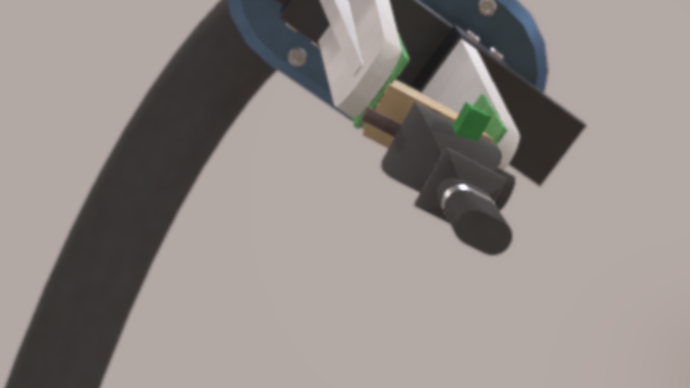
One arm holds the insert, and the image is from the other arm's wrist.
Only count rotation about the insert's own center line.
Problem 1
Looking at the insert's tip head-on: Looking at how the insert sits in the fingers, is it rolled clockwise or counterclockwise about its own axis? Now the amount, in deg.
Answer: counterclockwise, 7.0°
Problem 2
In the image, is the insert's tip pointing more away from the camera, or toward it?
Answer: toward
